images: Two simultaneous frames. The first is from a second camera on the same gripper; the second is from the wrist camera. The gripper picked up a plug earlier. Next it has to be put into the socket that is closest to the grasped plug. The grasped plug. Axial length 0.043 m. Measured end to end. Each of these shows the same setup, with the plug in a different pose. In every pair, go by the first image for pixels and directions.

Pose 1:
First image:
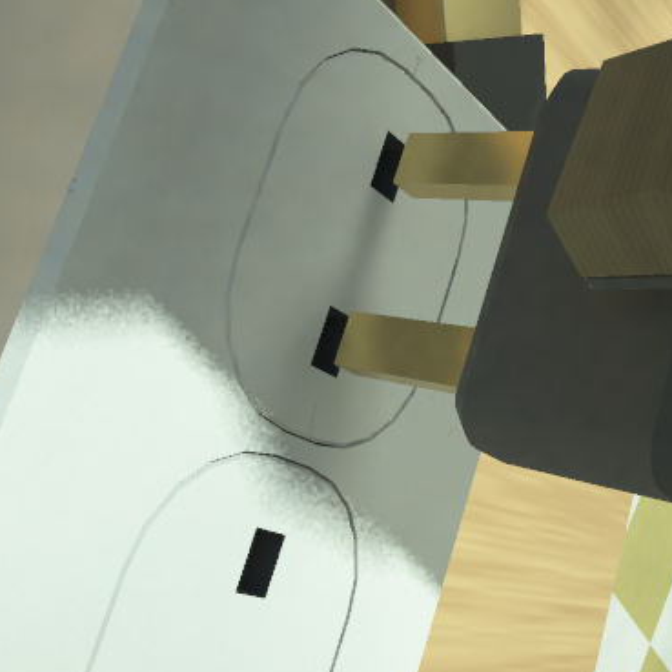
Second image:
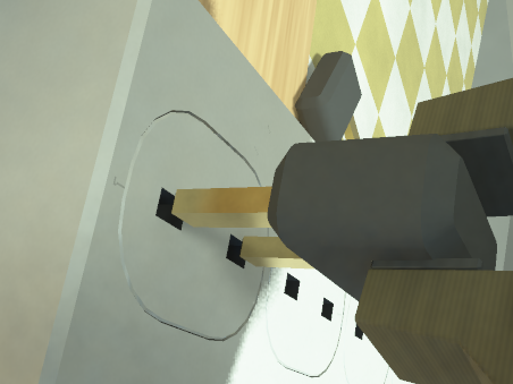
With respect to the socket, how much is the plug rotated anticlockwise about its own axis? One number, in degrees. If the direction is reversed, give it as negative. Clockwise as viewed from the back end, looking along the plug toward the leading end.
0

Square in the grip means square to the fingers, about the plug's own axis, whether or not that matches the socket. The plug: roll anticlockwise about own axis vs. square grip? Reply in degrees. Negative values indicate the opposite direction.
17

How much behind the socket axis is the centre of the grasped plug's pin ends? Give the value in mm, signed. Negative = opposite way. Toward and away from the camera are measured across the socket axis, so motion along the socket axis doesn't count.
0.1

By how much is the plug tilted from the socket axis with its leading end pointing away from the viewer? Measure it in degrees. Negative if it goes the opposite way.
0

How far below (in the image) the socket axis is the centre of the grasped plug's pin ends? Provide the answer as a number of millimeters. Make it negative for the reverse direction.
-0.2

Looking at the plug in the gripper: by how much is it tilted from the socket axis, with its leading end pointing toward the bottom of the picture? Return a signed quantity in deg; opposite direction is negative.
0
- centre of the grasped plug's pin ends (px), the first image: [379, 252]
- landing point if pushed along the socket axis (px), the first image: [363, 251]
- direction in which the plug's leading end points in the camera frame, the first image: [-0.77, -0.11, 0.63]

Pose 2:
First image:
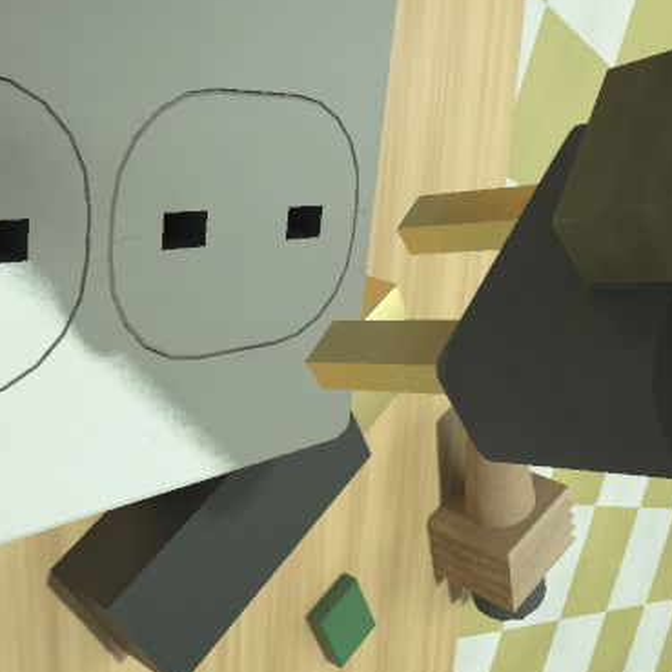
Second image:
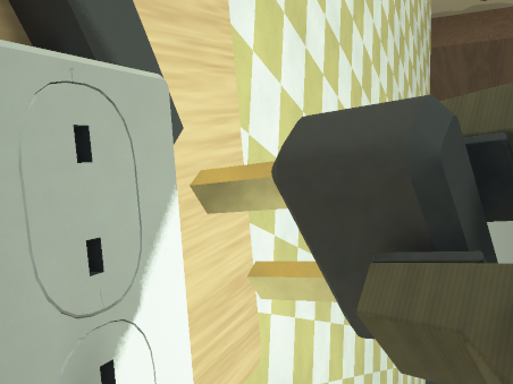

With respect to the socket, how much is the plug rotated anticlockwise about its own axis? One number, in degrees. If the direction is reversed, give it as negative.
36

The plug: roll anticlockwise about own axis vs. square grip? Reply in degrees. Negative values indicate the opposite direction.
-10

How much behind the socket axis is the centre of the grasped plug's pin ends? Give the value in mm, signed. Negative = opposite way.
-7.5

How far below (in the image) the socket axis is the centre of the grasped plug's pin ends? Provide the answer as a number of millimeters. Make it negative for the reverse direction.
2.9

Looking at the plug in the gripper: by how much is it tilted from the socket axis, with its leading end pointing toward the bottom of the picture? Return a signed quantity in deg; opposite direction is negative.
15
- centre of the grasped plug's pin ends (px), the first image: [370, 286]
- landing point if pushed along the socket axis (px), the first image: [202, 235]
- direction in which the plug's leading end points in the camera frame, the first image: [-0.80, 0.00, 0.60]
